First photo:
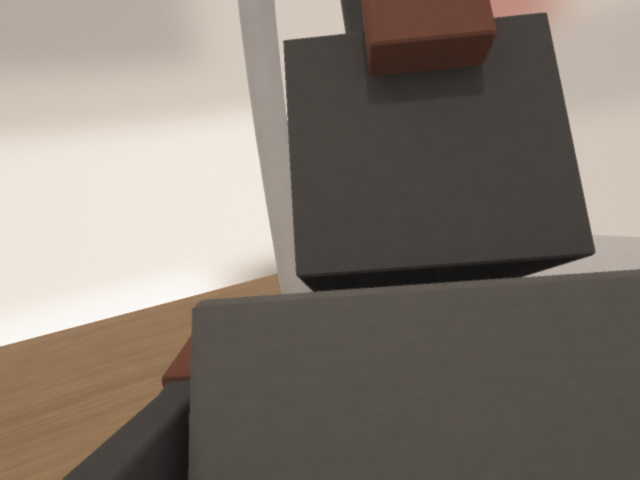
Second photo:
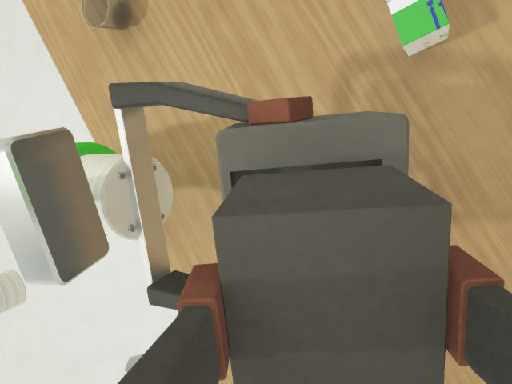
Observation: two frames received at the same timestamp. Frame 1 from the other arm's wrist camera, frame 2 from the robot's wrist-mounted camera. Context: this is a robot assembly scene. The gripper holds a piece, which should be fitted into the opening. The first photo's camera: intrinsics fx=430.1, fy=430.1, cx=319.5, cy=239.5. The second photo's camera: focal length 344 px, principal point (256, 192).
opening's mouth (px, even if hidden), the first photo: (429, 304)
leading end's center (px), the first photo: (420, 282)
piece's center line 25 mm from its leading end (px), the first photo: (409, 190)
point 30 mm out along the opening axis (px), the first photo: (415, 191)
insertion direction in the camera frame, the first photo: [0.06, 0.96, -0.26]
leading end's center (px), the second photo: (317, 238)
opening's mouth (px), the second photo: (309, 236)
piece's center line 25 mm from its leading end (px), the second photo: (322, 266)
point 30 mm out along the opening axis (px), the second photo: (317, 268)
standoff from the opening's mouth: 6.0 mm
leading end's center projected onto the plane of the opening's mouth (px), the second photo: (316, 233)
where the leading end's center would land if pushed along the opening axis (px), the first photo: (423, 305)
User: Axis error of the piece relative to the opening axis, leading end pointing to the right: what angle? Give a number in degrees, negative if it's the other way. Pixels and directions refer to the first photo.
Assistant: 0
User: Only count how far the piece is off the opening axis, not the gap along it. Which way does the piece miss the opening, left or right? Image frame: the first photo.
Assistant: left
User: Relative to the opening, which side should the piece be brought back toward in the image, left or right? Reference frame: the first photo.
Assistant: Right
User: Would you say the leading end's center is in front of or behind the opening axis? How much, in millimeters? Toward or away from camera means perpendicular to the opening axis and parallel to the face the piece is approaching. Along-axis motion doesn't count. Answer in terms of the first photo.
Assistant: 2.8 mm behind
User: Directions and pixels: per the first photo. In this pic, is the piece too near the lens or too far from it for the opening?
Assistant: Too far
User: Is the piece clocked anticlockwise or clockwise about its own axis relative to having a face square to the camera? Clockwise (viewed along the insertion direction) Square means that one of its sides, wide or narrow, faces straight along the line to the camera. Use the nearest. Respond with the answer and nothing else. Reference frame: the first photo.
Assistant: anticlockwise
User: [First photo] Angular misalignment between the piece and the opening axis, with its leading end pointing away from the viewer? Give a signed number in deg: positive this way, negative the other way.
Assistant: 3
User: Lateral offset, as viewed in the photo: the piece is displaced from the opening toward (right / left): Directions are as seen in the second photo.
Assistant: Right
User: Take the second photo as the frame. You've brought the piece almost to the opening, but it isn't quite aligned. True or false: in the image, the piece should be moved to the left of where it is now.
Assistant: True
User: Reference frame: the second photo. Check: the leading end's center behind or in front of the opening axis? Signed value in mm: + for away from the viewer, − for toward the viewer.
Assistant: -0.5
